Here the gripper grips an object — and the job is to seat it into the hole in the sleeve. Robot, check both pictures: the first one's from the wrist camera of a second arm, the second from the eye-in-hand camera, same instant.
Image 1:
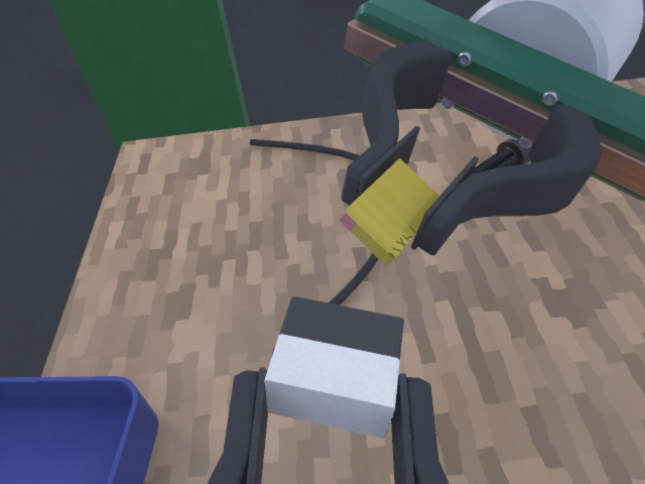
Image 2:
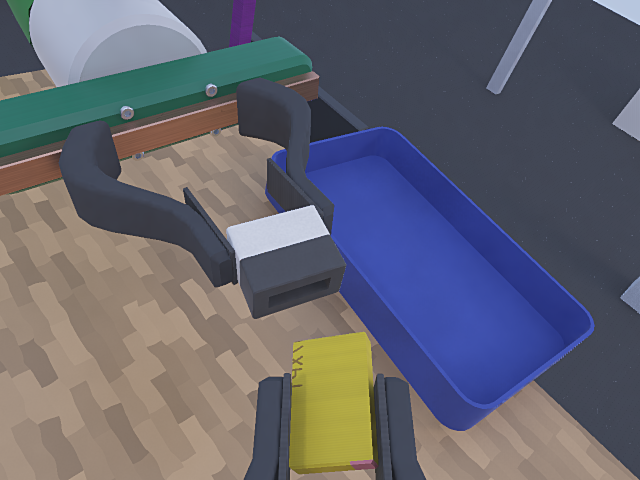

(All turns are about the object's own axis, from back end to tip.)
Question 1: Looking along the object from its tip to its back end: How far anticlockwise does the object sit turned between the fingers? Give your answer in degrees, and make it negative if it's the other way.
-18.4
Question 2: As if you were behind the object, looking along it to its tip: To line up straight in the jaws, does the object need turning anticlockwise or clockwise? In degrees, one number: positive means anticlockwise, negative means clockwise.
-18.4
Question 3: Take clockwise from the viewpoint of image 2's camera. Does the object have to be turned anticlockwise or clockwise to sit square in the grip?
clockwise
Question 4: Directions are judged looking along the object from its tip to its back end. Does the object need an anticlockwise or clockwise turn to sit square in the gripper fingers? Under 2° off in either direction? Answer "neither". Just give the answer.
anticlockwise
